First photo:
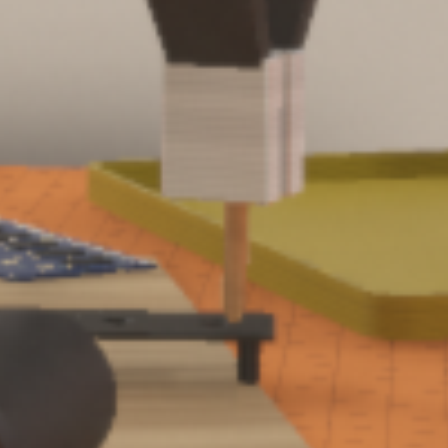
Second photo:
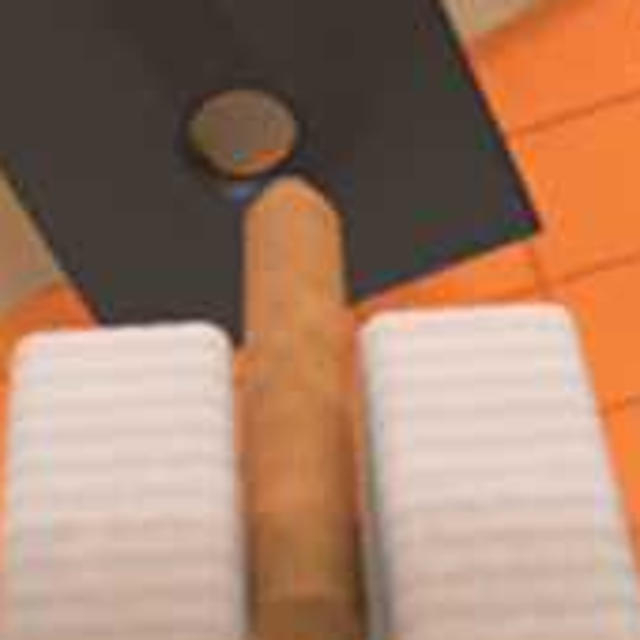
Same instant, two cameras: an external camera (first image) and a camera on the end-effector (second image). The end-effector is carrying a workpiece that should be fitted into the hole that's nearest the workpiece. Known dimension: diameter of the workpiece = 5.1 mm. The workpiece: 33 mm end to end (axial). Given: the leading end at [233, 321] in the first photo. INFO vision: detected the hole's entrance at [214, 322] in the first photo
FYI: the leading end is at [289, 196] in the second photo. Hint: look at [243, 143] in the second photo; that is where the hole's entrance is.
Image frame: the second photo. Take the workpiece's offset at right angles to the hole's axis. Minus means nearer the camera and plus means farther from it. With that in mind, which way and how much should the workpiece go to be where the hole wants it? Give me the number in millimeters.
-3.5 mm

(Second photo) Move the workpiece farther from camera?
No

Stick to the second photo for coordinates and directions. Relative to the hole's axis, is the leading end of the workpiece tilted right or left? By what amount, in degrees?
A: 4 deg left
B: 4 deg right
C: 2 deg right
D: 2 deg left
C

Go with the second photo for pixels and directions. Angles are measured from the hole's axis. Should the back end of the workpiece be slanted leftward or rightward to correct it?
It should be slanted rightward.

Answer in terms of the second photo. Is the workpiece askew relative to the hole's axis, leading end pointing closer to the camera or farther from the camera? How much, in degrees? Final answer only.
closer, 1 deg
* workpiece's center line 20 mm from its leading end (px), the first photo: [236, 228]
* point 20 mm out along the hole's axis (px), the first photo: [215, 228]
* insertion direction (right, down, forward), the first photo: [0.00, 0.99, 0.11]
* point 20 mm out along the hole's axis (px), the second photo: [256, 374]
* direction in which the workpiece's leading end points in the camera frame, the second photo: [0.00, -0.64, 0.77]
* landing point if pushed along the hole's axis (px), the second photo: [289, 194]
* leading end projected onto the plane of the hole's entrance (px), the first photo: [233, 322]

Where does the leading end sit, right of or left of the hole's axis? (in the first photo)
right

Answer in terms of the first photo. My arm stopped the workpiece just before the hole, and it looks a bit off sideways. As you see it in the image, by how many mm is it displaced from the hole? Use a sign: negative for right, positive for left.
-4.1 mm
